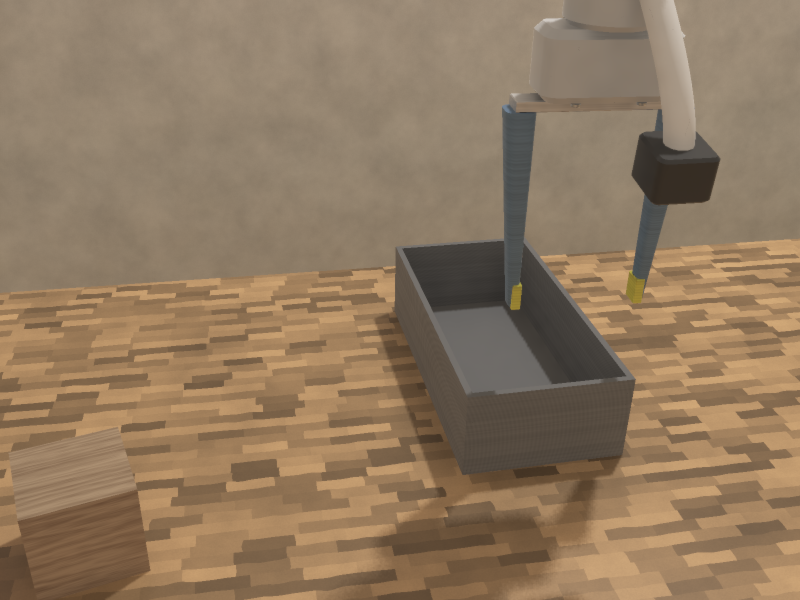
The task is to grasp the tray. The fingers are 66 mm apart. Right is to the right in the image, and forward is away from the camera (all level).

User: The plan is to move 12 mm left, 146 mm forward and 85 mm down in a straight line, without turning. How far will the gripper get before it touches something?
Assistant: All the way
